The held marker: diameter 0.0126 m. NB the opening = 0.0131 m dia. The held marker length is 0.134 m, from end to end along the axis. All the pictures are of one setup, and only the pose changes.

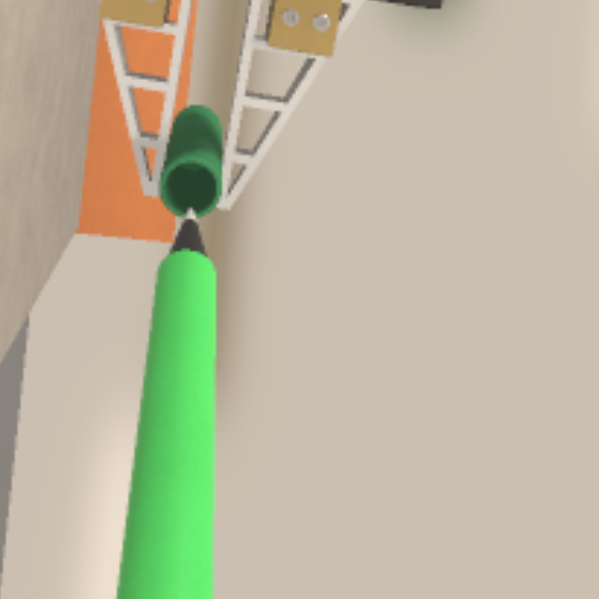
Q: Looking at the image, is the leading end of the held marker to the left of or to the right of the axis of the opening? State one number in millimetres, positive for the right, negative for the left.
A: +1
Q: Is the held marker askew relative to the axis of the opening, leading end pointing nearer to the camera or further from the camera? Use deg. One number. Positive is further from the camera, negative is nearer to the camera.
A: -11
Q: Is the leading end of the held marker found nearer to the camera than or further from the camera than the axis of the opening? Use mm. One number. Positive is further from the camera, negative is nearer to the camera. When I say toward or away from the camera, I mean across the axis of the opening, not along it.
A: +4
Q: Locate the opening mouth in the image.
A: x=190, y=188
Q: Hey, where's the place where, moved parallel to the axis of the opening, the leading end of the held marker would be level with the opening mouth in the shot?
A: x=191, y=203

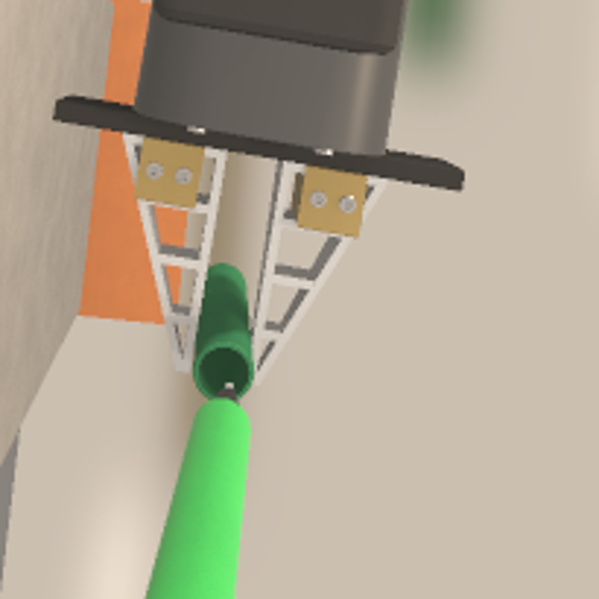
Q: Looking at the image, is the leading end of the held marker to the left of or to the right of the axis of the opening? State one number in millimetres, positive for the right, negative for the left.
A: +1
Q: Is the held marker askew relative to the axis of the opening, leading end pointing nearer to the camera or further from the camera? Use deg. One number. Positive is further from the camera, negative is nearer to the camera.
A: +7
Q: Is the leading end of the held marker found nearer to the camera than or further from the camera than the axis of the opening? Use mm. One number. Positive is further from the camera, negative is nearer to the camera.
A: -1
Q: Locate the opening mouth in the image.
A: x=223, y=373
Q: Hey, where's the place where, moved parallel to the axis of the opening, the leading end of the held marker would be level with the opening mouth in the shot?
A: x=229, y=367

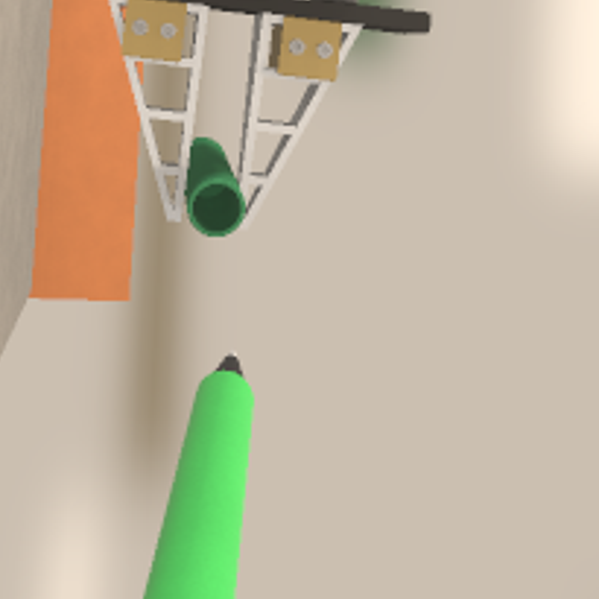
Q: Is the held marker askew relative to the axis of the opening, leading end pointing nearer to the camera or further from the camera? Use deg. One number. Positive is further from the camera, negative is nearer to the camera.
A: +5
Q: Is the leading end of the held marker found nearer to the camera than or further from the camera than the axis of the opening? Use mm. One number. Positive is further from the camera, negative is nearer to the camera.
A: +30
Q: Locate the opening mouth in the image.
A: x=216, y=208
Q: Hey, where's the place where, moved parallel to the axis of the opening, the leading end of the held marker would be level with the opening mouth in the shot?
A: x=225, y=320

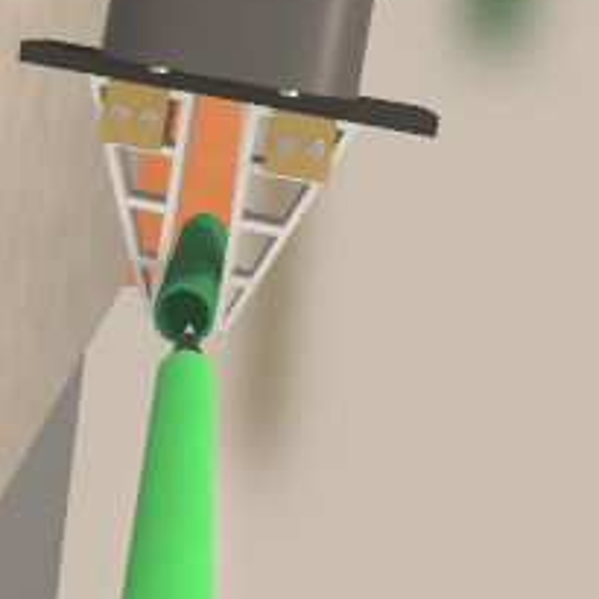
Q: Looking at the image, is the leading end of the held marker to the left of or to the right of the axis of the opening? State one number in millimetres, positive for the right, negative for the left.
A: +2
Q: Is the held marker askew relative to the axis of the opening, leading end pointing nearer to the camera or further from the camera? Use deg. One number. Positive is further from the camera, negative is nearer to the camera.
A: +2
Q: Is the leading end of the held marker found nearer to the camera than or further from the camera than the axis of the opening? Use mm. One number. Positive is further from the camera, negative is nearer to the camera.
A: +1
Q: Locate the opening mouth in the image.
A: x=183, y=315
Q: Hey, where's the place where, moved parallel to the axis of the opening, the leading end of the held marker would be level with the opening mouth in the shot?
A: x=191, y=320

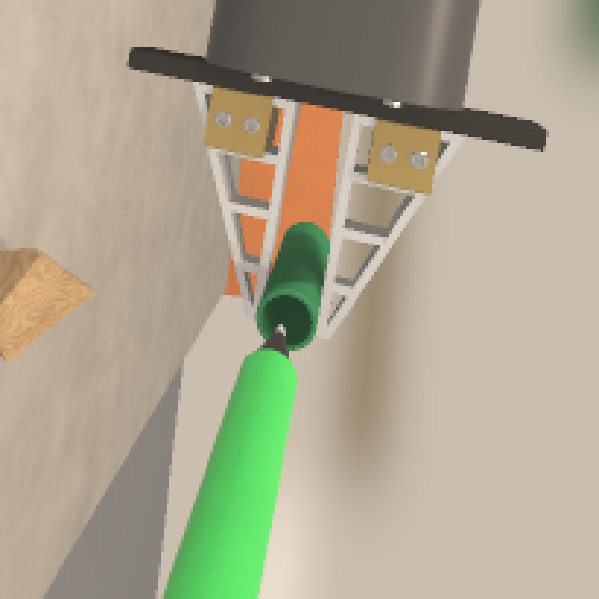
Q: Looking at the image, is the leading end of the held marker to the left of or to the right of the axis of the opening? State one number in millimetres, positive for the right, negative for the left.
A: -1
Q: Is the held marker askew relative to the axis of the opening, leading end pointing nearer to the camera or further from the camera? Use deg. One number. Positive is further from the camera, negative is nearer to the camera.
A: 0
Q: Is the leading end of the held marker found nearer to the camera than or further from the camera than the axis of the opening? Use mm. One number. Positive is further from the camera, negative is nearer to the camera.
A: -2
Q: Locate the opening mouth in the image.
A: x=286, y=320
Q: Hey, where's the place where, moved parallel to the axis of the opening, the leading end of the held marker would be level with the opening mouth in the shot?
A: x=285, y=310

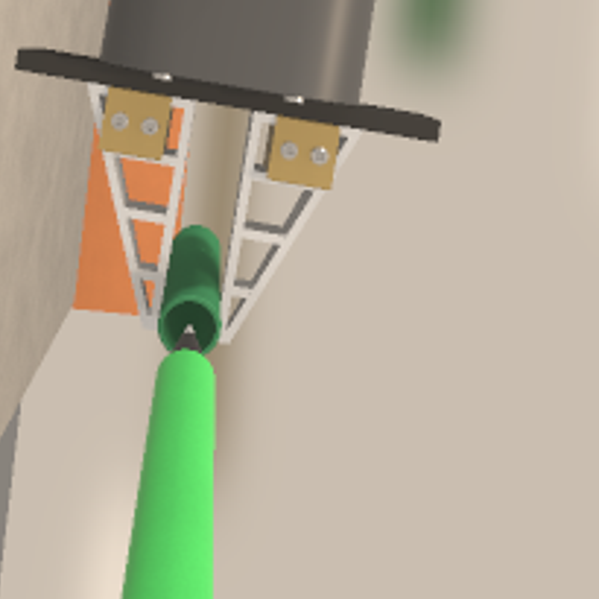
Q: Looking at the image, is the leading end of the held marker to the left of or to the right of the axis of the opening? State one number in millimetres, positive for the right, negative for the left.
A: 0
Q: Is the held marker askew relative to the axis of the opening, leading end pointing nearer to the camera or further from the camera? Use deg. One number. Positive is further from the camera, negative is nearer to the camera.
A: 0
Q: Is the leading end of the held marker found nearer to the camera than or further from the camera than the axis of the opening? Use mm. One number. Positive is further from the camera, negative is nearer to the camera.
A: 0
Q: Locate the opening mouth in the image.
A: x=189, y=327
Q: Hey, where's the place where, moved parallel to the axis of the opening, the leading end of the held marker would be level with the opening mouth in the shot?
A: x=189, y=327

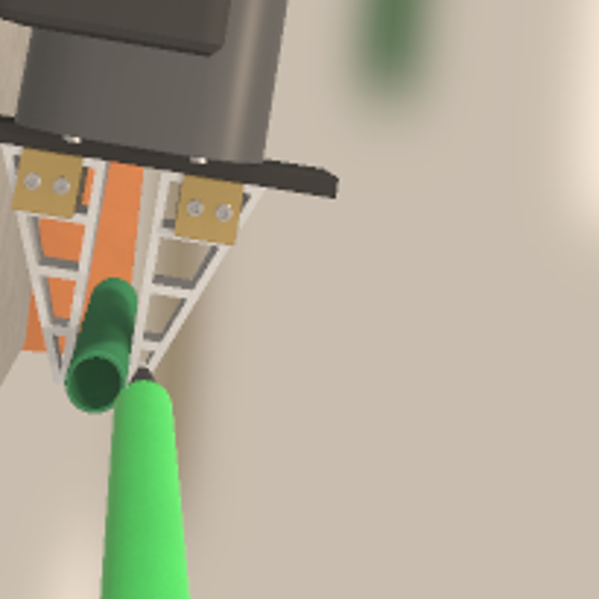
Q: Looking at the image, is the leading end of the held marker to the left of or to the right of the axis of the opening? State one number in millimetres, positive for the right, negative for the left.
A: +11
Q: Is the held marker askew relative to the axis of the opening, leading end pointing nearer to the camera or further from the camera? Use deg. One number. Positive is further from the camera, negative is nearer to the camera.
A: +3
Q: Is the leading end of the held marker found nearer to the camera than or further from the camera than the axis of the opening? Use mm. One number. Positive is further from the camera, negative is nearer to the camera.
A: -10
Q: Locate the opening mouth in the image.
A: x=95, y=383
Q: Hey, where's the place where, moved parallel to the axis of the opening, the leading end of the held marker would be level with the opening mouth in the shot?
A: x=144, y=348

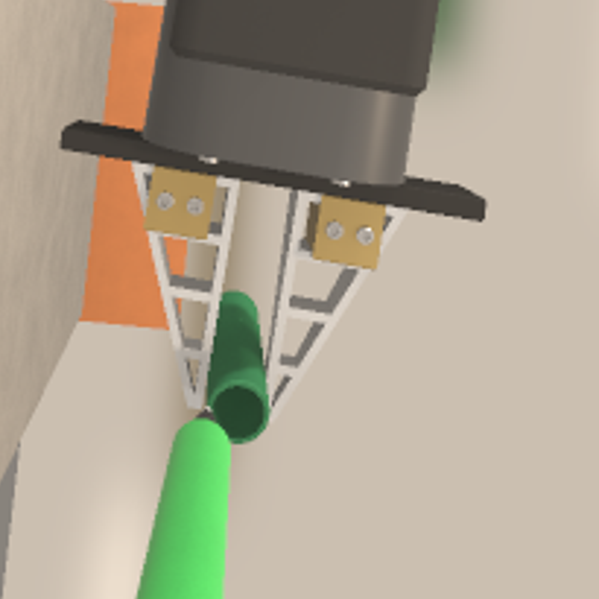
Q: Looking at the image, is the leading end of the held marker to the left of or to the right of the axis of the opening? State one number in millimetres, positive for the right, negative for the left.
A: -8
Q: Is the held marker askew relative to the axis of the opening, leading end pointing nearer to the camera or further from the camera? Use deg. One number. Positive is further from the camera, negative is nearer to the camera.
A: +10
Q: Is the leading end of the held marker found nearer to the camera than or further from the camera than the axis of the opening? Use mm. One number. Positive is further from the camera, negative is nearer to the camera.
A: -2
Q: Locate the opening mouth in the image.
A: x=238, y=412
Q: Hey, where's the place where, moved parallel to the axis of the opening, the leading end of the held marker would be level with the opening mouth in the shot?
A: x=207, y=404
